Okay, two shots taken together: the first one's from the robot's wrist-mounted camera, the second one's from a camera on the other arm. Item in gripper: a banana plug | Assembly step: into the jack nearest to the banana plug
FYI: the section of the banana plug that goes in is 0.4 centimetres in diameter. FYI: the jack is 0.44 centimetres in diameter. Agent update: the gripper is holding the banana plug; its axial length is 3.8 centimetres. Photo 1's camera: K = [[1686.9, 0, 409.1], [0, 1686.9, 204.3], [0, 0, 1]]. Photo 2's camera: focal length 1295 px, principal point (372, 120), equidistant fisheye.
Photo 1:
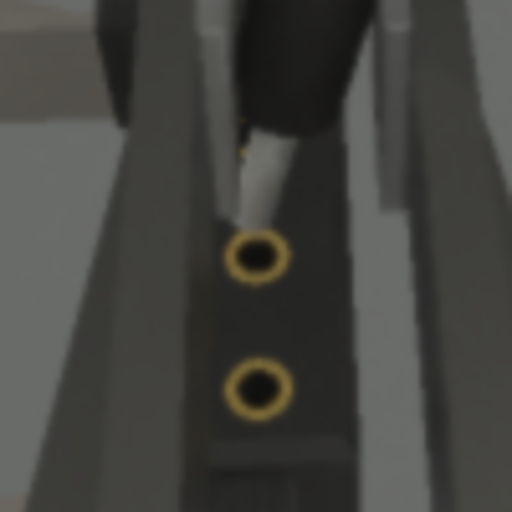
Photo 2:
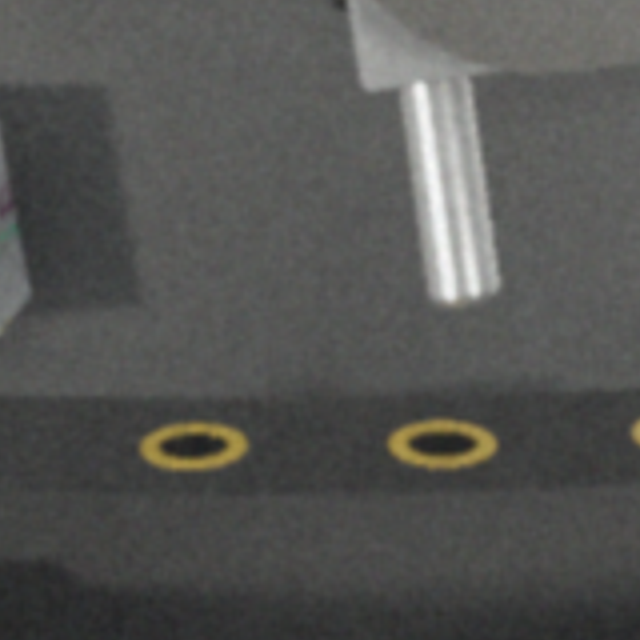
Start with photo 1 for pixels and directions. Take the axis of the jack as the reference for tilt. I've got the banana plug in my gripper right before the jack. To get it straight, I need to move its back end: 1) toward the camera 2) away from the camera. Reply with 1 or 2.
1

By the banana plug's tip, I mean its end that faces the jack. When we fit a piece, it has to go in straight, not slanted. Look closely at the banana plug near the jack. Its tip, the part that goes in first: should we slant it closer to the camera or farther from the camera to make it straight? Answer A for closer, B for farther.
B

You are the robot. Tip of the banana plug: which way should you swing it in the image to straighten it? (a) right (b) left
a

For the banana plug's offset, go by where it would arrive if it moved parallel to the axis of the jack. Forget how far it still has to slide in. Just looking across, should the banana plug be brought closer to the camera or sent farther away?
farther away

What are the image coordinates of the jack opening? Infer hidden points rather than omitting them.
(257, 255)

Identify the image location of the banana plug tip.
(251, 220)

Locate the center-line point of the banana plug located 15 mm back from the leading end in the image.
(279, 116)

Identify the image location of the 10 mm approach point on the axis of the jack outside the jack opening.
(251, 203)

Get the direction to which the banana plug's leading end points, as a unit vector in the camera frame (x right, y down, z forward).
[-0.24, 0.63, 0.74]

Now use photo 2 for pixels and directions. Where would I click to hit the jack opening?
(442, 443)

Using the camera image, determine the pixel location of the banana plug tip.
(465, 302)

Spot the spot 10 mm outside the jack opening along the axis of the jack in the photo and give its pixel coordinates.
(444, 283)

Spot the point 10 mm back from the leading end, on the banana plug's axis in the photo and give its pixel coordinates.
(440, 130)

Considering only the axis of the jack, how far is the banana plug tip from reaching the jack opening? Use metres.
0.0089 m

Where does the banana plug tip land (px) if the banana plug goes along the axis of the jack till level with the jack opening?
(463, 443)

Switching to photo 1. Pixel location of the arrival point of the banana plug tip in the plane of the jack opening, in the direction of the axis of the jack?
(256, 266)
